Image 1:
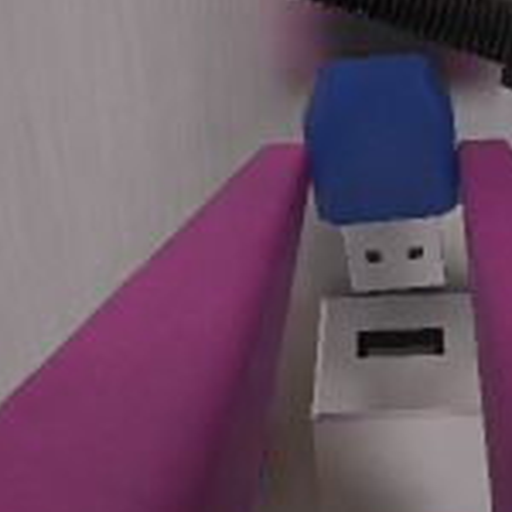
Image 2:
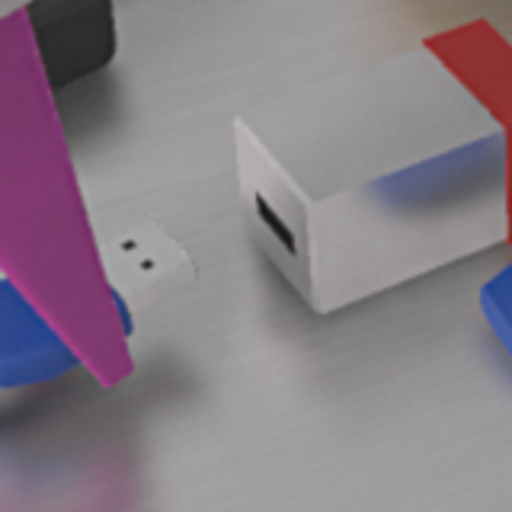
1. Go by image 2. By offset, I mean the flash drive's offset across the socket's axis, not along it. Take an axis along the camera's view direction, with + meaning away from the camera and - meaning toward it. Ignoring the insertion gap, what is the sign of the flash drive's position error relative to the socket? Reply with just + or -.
-

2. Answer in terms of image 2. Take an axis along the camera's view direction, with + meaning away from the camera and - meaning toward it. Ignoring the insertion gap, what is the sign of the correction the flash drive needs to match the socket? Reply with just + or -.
+

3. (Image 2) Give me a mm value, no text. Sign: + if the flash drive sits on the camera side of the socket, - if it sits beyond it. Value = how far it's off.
2

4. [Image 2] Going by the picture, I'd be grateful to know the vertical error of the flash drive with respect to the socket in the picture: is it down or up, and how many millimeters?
Up, 2 mm

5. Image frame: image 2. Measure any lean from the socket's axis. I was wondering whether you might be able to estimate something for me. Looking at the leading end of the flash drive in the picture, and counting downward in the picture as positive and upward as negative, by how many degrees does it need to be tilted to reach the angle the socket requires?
+8°
